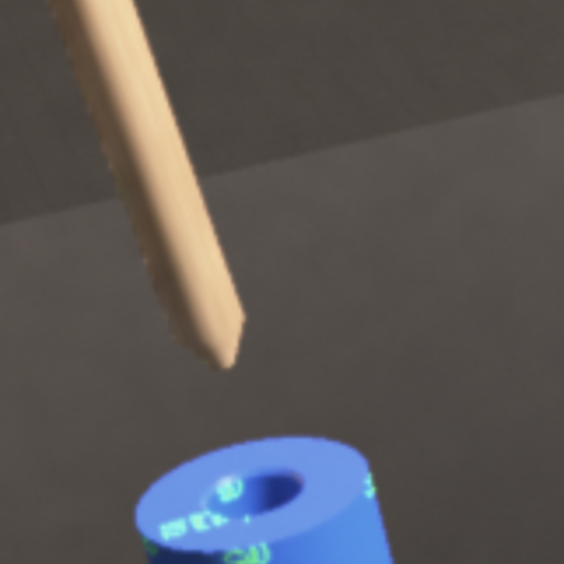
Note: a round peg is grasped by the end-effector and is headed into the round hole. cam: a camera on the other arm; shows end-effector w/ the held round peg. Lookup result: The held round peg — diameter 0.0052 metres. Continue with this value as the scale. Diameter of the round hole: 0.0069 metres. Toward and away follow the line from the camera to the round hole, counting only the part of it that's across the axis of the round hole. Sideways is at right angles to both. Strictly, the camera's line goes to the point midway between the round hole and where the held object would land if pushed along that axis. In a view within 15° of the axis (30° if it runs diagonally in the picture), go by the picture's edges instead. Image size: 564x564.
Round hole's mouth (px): (253, 492)
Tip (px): (222, 365)
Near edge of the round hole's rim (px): (258, 512)
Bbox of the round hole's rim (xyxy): [205, 469, 300, 515]
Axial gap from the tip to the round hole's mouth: 10.0 mm
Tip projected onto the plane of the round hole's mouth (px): (255, 485)
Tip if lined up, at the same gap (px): (219, 371)
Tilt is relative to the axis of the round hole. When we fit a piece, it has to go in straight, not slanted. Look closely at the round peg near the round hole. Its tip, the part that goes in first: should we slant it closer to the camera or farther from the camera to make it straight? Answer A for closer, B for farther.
B
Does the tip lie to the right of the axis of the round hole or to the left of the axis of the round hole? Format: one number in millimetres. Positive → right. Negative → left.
0.3
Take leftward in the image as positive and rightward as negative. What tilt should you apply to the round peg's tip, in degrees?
4.3°
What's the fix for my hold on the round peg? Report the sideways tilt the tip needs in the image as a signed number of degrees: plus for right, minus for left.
-4.3°
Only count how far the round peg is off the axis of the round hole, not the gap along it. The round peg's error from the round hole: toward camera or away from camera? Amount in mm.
Away from camera, 1.0 mm.
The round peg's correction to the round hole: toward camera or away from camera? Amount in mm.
Toward camera, 1.0 mm.
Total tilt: 5.4°
